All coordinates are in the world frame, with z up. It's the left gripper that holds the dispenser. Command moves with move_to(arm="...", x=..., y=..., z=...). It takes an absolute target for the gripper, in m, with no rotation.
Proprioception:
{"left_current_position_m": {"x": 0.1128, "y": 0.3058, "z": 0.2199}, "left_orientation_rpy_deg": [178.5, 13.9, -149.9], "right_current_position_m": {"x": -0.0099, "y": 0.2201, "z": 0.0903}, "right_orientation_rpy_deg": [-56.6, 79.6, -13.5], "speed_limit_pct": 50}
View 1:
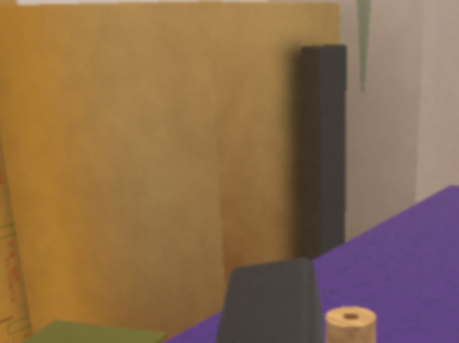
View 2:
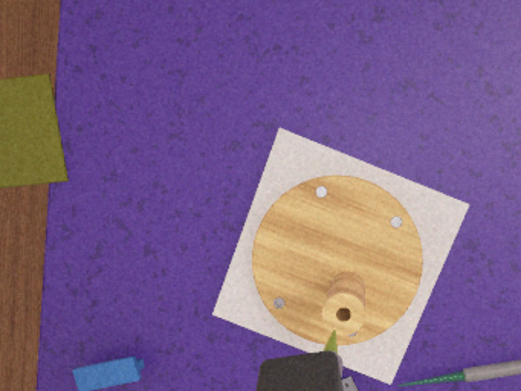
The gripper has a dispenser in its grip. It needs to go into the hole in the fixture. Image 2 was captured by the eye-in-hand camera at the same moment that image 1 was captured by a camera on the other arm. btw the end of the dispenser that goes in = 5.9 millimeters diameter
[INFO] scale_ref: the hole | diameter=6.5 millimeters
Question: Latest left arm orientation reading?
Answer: [178.5, 13.9, -149.9]
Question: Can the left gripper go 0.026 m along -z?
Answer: move_to(arm="left", x=0.1128, y=0.3058, z=0.1939)
